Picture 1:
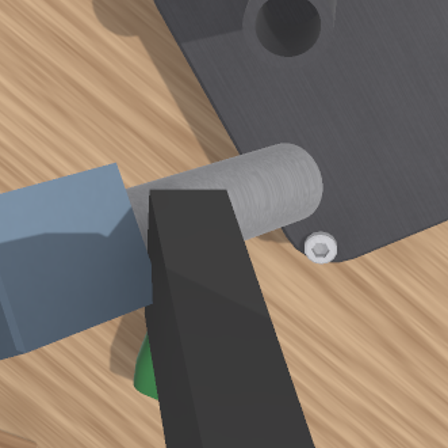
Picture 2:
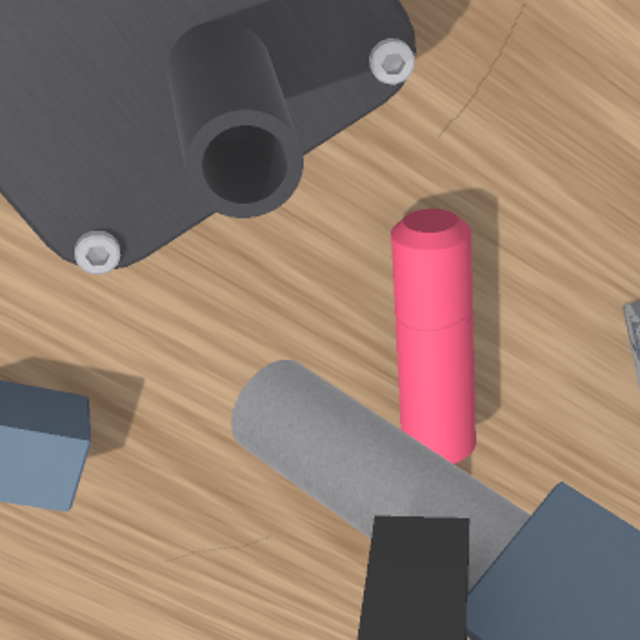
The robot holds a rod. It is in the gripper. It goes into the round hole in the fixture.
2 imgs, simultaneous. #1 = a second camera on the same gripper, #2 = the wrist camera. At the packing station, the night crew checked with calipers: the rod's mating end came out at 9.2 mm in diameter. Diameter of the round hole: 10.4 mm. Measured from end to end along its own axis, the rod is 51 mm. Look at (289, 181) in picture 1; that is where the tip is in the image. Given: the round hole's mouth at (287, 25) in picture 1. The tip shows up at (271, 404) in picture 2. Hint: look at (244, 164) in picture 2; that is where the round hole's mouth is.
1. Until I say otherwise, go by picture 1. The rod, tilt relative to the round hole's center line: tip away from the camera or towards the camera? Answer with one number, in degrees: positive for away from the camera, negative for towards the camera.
1

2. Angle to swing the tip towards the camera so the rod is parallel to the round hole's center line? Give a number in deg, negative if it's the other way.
1

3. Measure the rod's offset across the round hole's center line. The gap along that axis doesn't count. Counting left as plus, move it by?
4.0 mm

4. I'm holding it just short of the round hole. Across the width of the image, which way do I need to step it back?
To the left.

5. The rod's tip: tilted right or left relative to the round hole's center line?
Right

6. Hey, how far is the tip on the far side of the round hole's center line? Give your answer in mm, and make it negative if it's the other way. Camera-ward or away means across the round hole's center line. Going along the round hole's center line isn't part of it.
2.0

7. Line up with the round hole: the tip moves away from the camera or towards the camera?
Towards

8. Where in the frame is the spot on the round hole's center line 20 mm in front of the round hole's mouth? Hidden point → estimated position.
(279, 61)

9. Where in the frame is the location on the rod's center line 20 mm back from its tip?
(177, 218)

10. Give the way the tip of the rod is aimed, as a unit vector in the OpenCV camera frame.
[0.73, -0.17, 0.66]

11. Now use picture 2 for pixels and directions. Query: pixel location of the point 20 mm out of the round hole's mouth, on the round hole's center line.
(263, 235)

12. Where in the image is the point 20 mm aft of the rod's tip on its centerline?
(423, 509)

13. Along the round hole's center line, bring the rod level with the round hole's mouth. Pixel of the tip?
(212, 148)

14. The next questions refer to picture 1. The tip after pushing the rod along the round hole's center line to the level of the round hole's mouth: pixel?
(310, 41)
